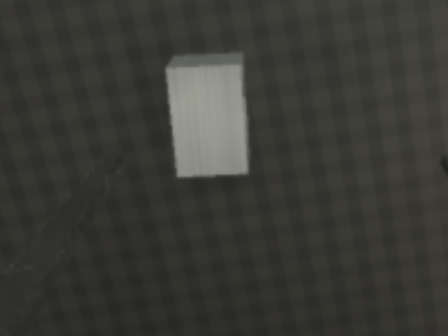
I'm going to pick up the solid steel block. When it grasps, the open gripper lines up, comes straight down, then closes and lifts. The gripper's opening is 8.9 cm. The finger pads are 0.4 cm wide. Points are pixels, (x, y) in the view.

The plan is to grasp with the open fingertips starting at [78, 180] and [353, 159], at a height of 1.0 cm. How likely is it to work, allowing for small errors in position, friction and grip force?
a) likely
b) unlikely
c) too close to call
c
